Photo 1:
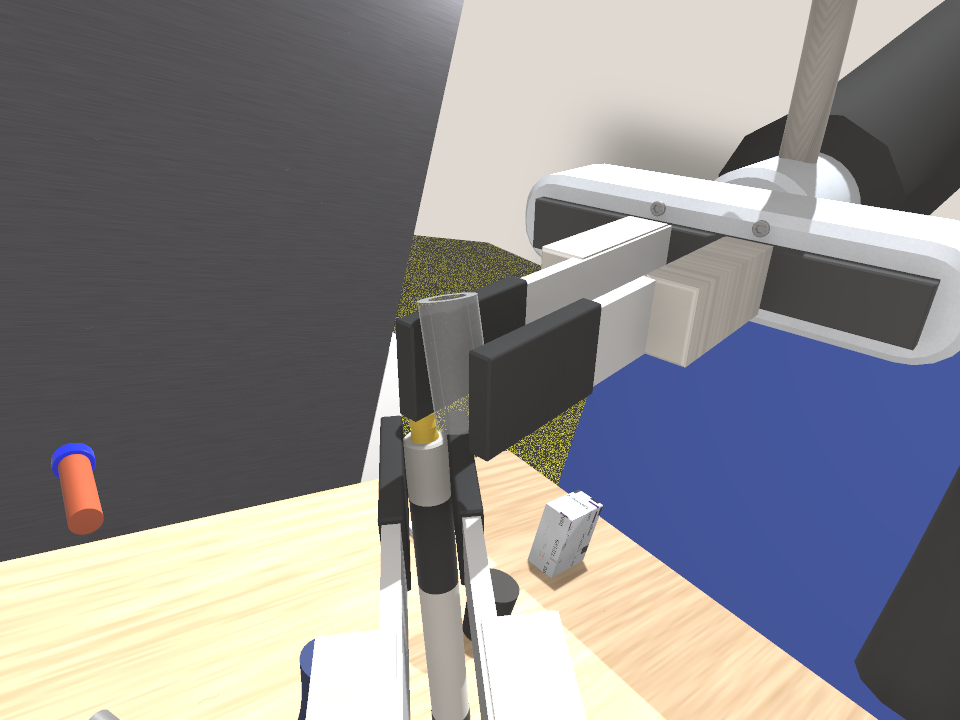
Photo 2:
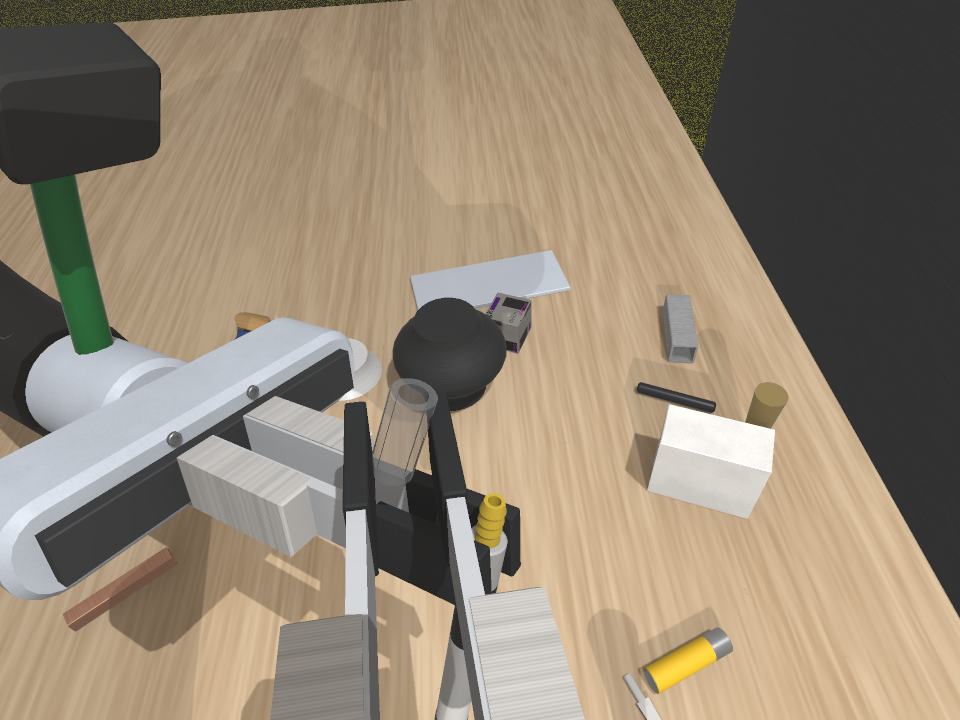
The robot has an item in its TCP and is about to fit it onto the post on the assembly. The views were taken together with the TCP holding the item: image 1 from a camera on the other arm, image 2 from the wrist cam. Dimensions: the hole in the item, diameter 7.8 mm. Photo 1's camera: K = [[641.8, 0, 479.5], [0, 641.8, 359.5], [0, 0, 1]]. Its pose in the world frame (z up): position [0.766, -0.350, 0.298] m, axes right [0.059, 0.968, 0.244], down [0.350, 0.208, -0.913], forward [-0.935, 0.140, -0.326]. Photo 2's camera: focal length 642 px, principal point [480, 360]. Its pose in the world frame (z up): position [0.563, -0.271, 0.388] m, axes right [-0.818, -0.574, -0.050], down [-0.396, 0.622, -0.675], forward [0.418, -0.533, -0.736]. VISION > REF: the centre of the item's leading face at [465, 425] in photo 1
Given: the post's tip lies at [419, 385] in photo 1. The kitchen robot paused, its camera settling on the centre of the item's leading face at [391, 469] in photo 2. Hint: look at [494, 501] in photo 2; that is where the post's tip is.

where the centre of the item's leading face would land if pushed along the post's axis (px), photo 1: [466, 430]
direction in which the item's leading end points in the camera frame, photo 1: [0.13, 0.97, 0.21]
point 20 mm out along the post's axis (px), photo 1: [412, 308]
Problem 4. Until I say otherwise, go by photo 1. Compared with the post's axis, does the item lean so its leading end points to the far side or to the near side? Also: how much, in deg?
8 degrees to the near side
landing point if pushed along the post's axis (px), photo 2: [390, 473]
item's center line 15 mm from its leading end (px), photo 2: [403, 429]
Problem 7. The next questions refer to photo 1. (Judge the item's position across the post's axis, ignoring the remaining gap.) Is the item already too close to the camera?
Yes
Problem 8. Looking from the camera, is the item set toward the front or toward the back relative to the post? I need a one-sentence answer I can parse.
It is set toward the front.
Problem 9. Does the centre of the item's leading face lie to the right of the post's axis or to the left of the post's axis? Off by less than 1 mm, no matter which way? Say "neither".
right
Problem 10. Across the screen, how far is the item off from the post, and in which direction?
9.7 mm to the right
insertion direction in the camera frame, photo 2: [-0.13, 0.83, 0.55]
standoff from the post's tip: 1.3 mm
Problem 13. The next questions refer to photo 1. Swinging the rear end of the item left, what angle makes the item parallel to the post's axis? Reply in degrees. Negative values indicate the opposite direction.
-4
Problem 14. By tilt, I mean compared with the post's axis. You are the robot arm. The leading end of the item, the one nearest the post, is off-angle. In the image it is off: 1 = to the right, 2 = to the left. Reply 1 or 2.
1
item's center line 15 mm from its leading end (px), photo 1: [455, 356]
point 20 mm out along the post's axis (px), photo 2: [506, 444]
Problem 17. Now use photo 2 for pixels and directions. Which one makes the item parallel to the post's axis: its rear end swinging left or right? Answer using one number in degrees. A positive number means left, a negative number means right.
9
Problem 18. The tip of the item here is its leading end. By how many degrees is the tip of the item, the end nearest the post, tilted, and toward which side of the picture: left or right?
9° to the left
